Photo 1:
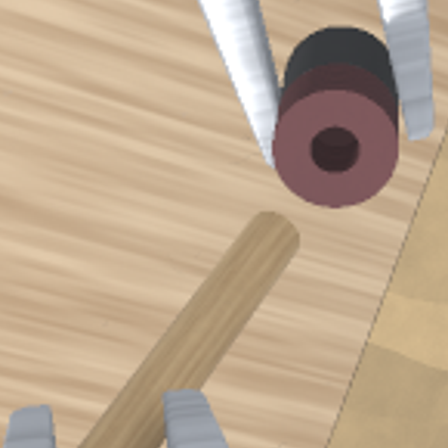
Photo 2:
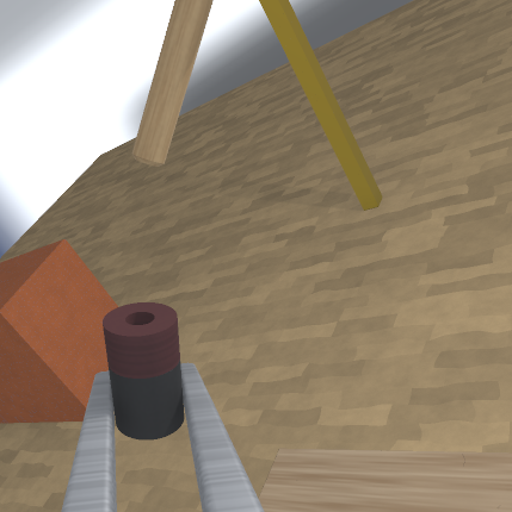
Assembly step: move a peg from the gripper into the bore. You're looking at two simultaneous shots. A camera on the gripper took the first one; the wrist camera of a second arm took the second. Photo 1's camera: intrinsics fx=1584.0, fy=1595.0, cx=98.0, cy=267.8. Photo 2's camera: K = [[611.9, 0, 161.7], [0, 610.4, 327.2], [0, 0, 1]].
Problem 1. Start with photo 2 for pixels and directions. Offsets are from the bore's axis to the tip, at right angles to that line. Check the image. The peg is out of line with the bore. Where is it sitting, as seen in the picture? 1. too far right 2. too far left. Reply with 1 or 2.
1

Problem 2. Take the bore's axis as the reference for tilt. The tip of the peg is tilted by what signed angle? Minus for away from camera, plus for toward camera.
+6°

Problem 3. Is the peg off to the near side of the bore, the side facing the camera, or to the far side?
near

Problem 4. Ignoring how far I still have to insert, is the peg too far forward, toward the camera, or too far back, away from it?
It's too far forward.

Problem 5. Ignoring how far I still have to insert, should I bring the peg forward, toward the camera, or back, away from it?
I should bring it back.

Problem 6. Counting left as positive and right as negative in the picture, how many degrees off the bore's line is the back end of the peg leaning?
-22°
